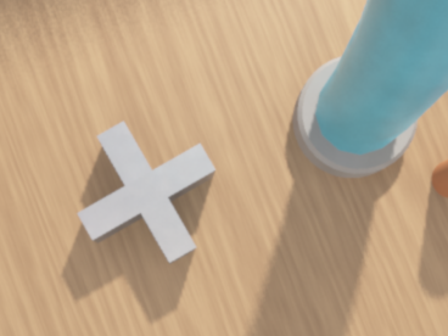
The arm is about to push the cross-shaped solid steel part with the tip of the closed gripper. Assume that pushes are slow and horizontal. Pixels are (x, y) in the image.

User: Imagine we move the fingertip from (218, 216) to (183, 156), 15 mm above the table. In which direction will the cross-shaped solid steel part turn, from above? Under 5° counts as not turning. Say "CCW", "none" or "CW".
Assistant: CCW
